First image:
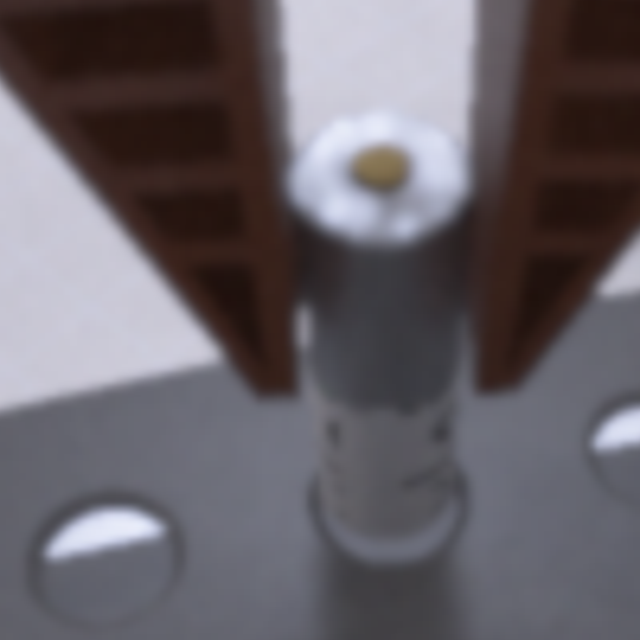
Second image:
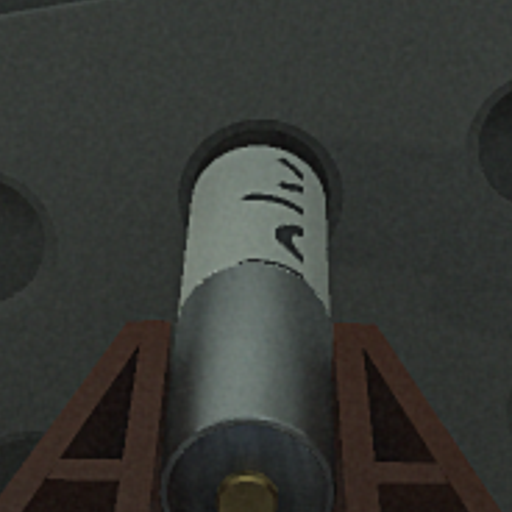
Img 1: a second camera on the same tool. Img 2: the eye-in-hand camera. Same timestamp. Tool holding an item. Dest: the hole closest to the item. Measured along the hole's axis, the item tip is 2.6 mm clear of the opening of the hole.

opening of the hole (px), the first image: (389, 498)
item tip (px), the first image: (387, 484)
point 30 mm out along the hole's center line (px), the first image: (388, 314)
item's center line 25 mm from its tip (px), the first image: (384, 352)
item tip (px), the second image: (258, 205)
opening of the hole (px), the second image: (261, 197)
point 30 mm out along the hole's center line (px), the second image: (258, 317)
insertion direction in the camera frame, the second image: [-0.03, -0.22, 0.97]
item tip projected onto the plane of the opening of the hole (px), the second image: (258, 196)
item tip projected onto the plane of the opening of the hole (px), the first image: (387, 497)
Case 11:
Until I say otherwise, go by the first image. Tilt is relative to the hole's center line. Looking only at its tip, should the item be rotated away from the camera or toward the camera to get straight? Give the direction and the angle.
Toward the camera, 6°
